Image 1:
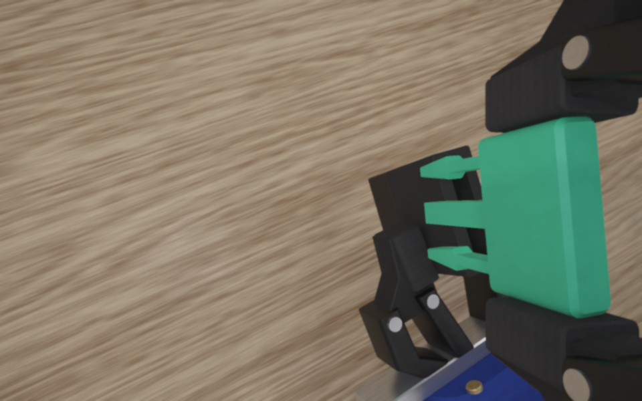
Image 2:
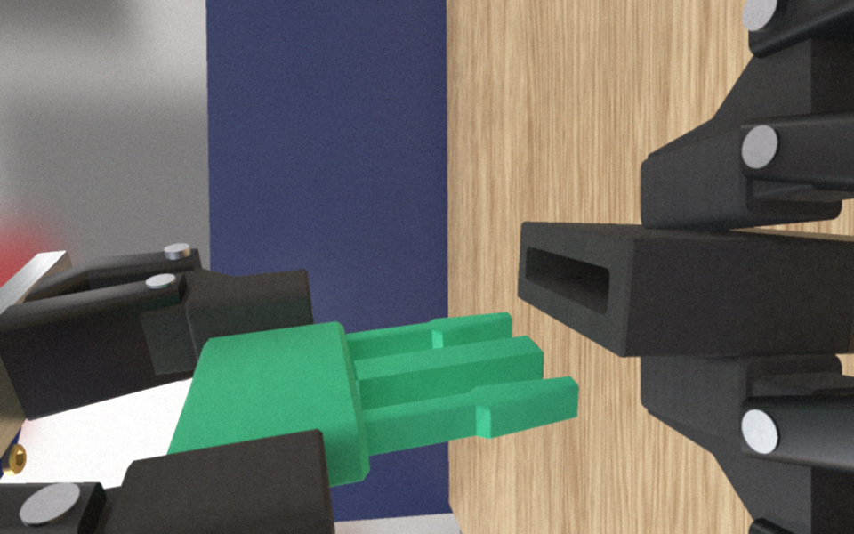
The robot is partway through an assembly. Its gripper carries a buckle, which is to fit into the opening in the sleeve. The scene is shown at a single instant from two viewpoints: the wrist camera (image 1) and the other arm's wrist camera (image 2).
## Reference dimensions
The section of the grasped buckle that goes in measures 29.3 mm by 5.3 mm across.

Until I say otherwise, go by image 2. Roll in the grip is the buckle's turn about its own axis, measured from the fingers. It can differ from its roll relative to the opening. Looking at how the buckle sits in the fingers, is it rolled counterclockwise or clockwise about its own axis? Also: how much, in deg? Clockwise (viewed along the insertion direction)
Counterclockwise, 6°
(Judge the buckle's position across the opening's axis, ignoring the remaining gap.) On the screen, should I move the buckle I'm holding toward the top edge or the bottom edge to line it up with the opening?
top
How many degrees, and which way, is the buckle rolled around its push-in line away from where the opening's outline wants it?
10° clockwise.
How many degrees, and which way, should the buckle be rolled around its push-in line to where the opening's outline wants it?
10° counterclockwise.
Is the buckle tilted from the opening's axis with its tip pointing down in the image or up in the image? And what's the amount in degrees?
Up, 8°
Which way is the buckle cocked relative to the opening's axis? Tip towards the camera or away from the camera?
Away
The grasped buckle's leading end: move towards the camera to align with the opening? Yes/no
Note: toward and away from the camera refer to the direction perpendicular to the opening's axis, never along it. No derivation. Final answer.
Yes
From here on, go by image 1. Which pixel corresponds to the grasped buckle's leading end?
[432, 212]
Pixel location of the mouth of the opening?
[469, 210]
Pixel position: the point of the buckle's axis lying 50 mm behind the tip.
[581, 217]
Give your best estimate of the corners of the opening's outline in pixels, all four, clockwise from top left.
[447, 164], [462, 160], [491, 254], [475, 260]
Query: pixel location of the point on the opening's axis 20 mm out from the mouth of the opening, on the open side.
[521, 203]
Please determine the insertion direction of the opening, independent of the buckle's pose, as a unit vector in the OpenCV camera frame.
[-0.31, 0.10, 0.95]
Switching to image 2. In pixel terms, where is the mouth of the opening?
[559, 275]
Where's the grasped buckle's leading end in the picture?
[537, 357]
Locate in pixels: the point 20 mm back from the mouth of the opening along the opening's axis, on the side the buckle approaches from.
[426, 273]
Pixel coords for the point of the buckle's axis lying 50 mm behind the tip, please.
[201, 410]
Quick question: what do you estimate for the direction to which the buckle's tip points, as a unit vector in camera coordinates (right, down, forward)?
[0.97, -0.12, 0.19]
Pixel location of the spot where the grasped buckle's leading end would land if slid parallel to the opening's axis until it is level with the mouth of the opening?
[546, 357]
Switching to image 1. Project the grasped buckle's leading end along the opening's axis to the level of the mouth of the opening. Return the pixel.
[429, 212]
